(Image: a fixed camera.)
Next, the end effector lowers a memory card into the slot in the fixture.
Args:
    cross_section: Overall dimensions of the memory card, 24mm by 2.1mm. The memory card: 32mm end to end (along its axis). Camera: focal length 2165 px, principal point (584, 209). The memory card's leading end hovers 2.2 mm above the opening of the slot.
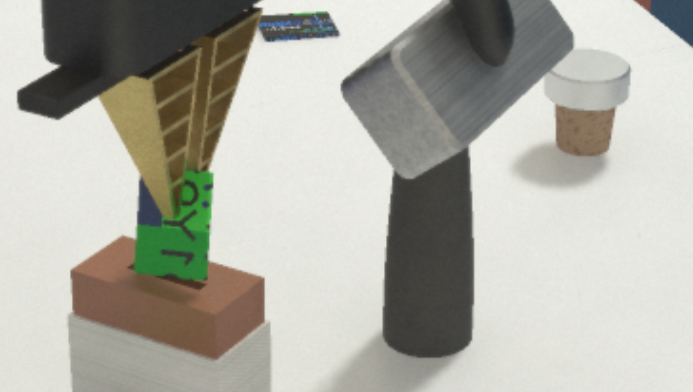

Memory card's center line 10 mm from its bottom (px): (172, 243)
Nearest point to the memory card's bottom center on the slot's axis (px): (166, 269)
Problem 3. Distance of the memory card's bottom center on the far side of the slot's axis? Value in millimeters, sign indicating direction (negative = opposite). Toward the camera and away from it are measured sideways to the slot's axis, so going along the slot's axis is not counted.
-5
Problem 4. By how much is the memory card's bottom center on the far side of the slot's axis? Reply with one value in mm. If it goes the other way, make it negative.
-5
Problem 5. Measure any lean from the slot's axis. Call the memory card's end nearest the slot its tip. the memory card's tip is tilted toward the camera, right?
yes
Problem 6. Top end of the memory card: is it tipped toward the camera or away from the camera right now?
away
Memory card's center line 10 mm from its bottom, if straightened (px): (169, 247)
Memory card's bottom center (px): (170, 277)
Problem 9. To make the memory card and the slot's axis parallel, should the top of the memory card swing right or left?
Left
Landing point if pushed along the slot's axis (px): (170, 283)
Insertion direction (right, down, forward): [-0.06, 0.89, 0.46]
